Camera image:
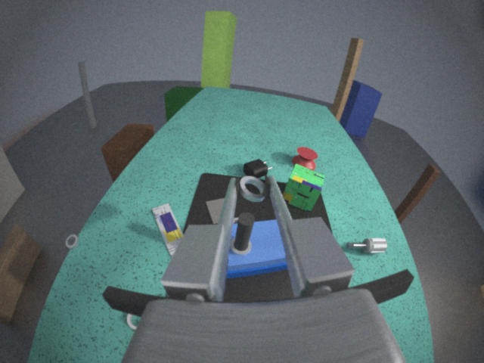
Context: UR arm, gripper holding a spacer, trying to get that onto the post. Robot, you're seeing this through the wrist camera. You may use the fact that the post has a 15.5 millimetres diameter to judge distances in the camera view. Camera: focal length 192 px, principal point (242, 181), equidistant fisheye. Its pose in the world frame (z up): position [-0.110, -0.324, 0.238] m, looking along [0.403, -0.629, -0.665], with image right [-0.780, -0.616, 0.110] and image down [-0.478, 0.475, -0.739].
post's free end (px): (246, 218)
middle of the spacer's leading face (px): (251, 190)
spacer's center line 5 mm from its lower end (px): (254, 186)
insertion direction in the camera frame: [-0.11, 0.74, 0.66]
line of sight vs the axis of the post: 38 deg
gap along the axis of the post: 31.3 mm
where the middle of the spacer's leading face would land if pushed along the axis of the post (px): (246, 213)
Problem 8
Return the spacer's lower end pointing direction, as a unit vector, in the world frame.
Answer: [0.21, 0.15, -0.96]
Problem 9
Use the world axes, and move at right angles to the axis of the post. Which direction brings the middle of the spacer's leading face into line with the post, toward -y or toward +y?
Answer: +y
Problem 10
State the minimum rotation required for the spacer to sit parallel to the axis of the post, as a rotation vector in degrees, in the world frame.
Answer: [-9, 12, 0]
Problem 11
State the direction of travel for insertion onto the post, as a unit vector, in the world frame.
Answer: [0.00, 0.00, -1.00]
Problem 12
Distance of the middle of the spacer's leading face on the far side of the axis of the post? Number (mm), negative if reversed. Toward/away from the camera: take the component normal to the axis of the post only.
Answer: 5.9
